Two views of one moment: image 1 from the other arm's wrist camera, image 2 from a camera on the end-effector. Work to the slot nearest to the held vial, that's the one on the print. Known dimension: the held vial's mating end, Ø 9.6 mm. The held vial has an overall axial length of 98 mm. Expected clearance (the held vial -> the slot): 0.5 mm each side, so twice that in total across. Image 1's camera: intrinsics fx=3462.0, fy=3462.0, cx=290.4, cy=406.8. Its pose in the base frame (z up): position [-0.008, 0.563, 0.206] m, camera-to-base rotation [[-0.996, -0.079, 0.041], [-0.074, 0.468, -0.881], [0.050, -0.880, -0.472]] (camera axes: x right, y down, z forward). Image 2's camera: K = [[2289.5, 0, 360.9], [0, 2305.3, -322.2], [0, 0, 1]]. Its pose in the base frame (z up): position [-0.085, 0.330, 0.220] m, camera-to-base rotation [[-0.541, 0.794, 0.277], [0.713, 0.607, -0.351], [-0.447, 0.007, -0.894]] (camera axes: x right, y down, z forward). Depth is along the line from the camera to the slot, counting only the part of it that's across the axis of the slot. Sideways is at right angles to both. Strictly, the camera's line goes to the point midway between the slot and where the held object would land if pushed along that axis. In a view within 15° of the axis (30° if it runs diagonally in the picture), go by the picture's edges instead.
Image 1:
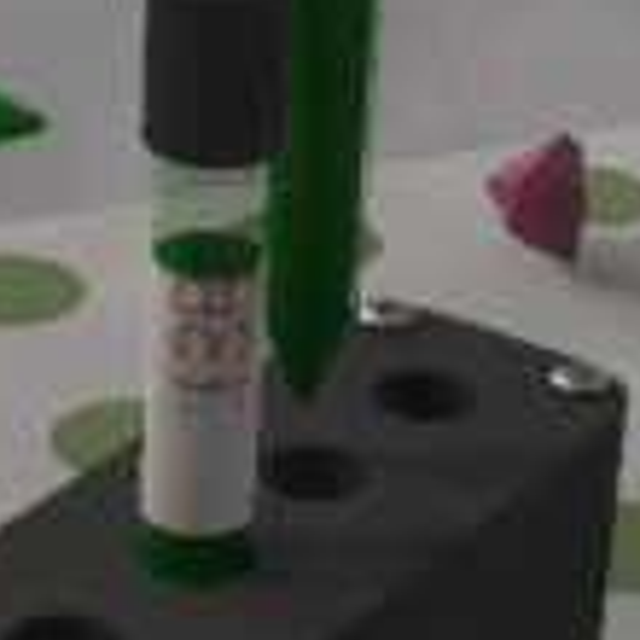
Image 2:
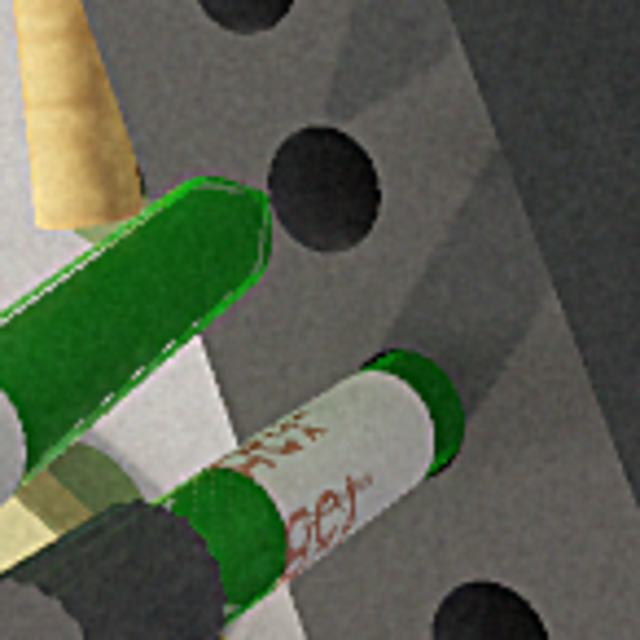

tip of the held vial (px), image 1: (300, 398)
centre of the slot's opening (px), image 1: (315, 471)
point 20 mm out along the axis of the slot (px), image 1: (327, 275)
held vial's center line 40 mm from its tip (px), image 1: (324, 15)
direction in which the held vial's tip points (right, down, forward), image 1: [-0.05, 0.81, 0.59]
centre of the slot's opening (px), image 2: (323, 189)
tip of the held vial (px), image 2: (256, 203)
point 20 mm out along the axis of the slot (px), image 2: (200, 244)
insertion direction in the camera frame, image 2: [0.45, -0.01, 0.89]
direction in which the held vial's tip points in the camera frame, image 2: [0.34, -0.08, 0.94]
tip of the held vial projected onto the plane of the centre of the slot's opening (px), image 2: (293, 187)
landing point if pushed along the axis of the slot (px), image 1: (297, 458)

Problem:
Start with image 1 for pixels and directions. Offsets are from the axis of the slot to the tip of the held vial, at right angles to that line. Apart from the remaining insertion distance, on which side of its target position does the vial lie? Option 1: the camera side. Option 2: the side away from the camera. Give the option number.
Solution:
2

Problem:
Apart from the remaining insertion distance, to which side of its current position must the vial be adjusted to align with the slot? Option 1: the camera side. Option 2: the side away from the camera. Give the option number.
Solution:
1

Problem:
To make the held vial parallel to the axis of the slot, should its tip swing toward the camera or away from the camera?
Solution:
toward

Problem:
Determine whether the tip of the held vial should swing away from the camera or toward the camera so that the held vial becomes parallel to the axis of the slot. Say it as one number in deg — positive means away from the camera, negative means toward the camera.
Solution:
-8

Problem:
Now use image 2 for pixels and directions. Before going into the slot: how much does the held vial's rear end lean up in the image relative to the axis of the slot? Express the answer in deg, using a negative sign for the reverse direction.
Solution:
-7
